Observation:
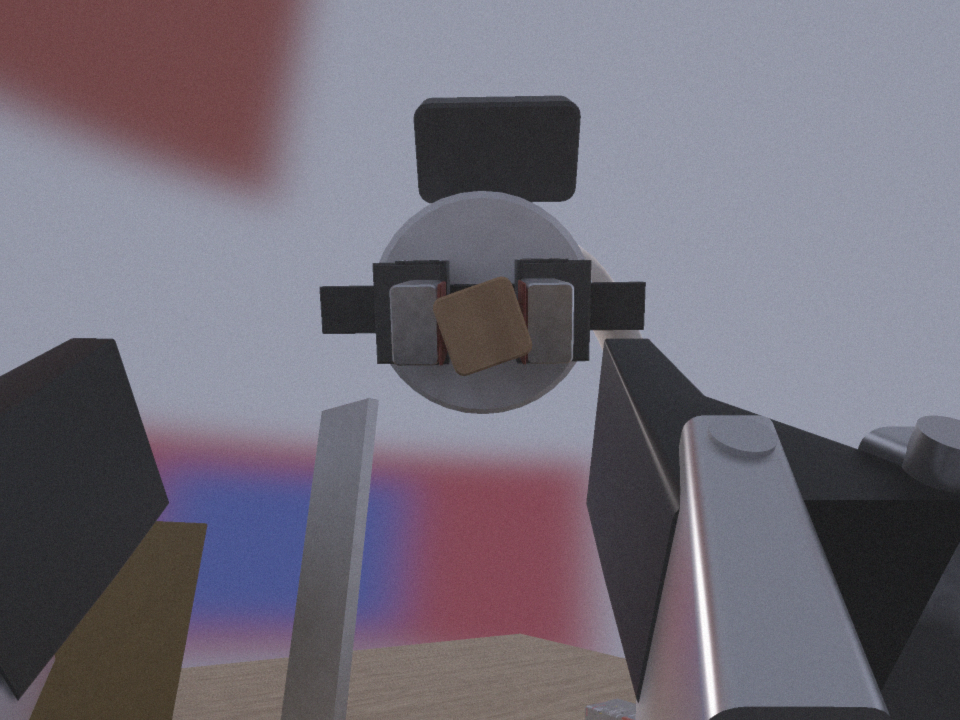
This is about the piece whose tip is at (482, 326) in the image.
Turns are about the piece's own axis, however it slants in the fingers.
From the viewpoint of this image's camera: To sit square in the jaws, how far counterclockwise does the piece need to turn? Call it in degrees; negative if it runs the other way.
-19

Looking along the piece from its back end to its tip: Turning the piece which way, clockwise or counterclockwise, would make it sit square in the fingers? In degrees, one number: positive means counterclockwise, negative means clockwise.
19
